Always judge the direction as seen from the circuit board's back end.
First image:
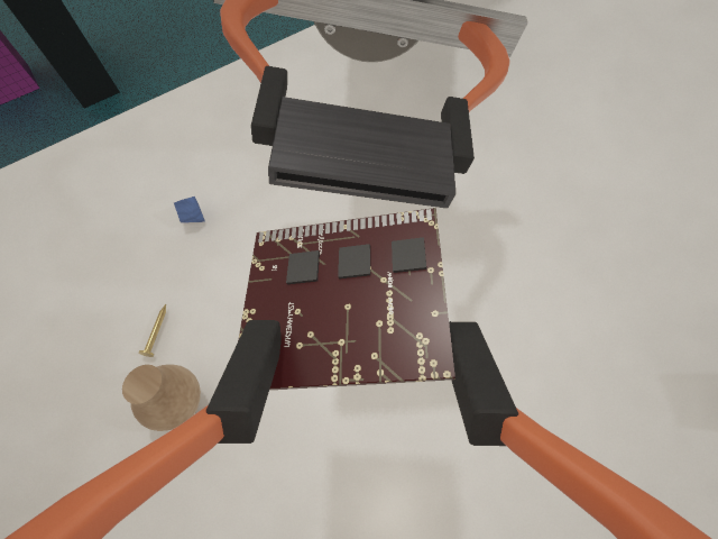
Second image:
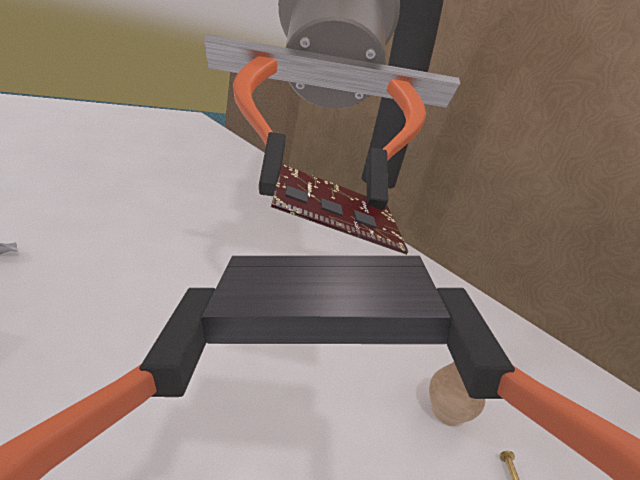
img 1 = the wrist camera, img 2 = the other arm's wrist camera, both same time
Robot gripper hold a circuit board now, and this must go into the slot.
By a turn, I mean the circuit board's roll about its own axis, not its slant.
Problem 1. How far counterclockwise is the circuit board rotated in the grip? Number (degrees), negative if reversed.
13
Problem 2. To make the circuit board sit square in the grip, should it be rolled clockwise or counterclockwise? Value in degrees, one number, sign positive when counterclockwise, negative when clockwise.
-13
